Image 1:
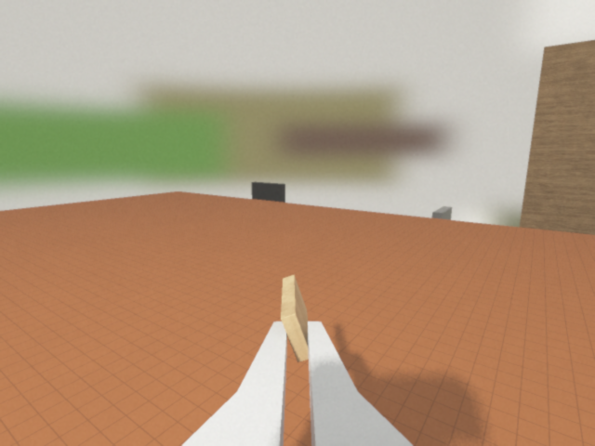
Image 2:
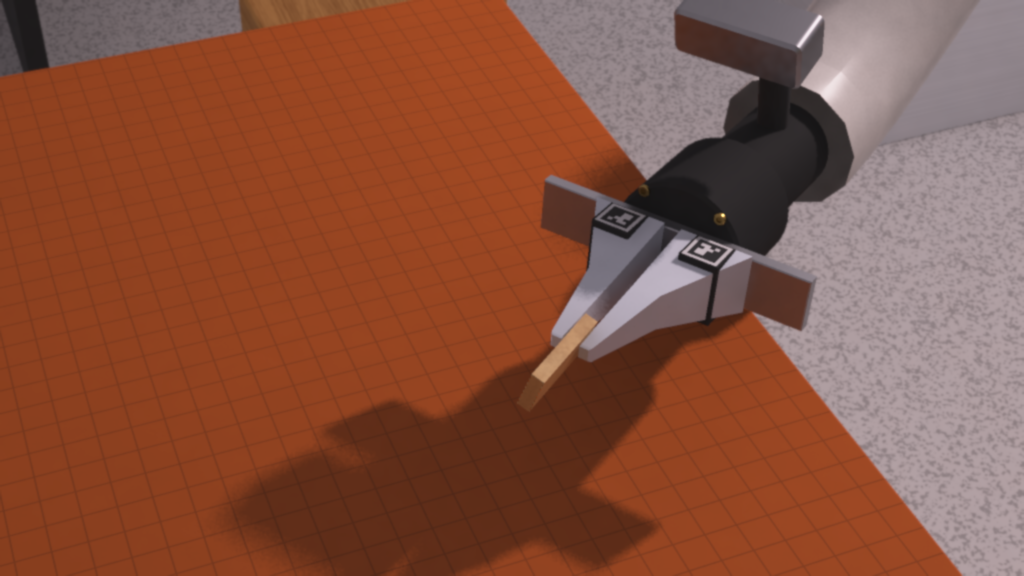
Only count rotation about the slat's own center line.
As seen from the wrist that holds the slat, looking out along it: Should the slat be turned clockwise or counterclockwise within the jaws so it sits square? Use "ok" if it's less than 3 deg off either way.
Clockwise
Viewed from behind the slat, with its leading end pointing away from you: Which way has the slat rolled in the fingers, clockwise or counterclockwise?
Counterclockwise
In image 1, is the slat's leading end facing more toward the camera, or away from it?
Away
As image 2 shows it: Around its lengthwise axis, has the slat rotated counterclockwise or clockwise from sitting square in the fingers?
Clockwise
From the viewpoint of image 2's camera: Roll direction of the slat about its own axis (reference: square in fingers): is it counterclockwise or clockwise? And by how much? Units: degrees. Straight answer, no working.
19 deg clockwise
